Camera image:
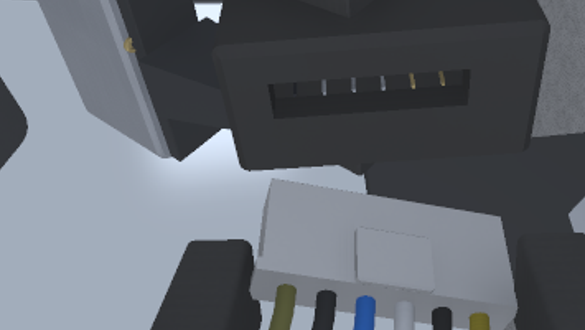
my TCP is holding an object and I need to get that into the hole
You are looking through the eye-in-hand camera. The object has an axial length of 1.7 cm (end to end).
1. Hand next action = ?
Swing the object's tail end 3.0 deg right and 4.0 deg towards the camera, pivoting on its leading end. Twist it 18.0 deg counterclockwise, as seen from its tail end. Shift the object 2.4 mm towards the camera. Then push it straight in.

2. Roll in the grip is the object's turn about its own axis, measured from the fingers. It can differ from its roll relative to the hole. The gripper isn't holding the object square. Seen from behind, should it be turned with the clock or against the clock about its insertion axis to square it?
It should be turned against the clock.

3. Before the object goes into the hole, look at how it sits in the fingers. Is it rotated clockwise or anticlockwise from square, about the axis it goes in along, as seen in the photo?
It's rotated clockwise from square.
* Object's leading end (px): (381, 211)
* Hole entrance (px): (369, 94)
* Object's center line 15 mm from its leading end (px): (384, 293)
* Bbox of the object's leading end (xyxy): [263, 177, 500, 242]
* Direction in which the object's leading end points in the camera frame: [0.03, -0.71, 0.70]
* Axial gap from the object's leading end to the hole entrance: 28.0 mm
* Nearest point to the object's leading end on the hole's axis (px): (380, 202)
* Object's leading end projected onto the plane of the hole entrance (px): (370, 103)
